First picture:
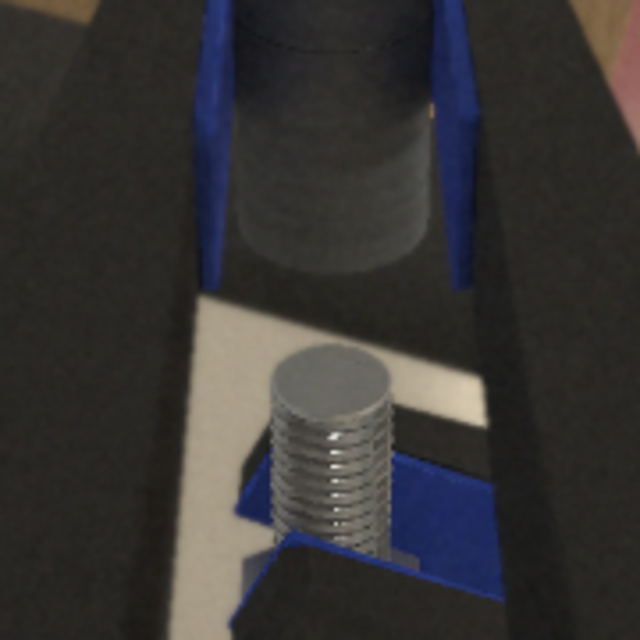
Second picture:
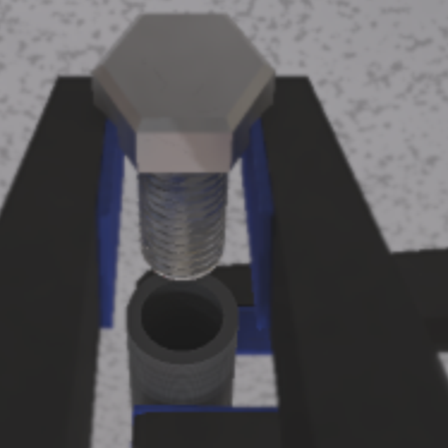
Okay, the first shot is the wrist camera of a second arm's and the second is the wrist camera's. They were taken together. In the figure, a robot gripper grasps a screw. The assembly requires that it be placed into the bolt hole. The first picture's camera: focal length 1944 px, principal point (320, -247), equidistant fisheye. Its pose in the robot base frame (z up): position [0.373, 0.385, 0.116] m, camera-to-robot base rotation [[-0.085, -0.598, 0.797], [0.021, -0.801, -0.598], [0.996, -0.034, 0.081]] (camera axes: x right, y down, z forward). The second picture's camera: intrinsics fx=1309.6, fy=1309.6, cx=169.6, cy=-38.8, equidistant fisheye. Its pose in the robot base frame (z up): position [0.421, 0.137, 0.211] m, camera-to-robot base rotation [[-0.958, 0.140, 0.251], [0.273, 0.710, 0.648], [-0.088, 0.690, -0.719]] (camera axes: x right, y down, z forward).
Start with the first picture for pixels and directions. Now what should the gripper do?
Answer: It's lined up and straight, so guide it straight in.

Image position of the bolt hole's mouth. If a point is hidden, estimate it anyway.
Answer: (332, 217)

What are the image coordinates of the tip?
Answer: (331, 378)

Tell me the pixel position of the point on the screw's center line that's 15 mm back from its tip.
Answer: (331, 515)

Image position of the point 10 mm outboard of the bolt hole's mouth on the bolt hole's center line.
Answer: (332, 323)

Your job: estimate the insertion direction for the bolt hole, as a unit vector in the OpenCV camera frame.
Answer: [0.00, -0.93, -0.36]

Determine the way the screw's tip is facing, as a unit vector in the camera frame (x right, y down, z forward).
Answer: [0.00, -0.93, -0.36]

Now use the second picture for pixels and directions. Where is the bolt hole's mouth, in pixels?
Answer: (182, 315)

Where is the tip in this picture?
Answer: (182, 246)

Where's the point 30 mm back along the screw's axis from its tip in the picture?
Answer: (183, 75)

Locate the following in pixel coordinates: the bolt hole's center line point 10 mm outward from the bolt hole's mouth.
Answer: (182, 272)

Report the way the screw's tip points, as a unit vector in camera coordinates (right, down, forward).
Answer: [0.00, 0.72, 0.69]

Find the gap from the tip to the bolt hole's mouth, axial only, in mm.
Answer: 15.6 mm

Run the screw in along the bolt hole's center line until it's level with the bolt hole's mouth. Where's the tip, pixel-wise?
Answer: (182, 315)

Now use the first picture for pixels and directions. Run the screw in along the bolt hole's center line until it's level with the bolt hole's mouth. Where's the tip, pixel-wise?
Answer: (332, 217)
